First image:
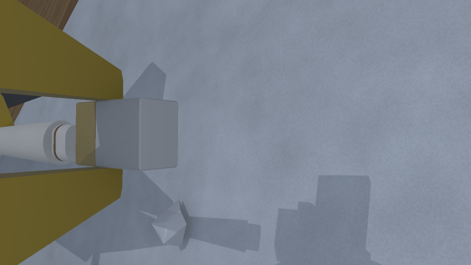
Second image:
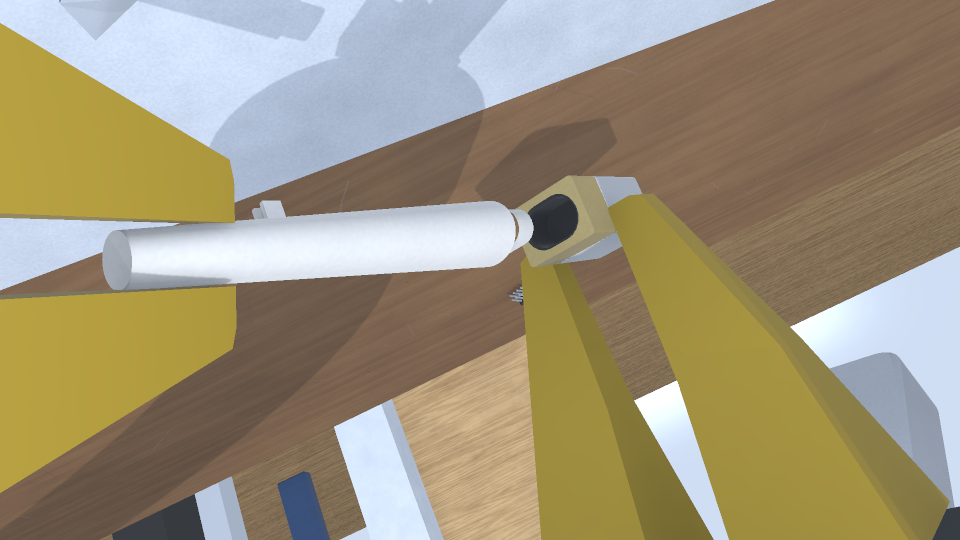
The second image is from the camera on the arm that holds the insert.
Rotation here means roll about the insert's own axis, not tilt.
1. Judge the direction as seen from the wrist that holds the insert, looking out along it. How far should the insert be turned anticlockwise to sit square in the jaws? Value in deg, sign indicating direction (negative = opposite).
-24

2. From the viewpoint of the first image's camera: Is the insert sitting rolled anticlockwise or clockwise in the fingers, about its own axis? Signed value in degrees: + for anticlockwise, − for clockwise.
-24

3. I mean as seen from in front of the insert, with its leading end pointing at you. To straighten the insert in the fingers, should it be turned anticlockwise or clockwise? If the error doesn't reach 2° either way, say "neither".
anticlockwise
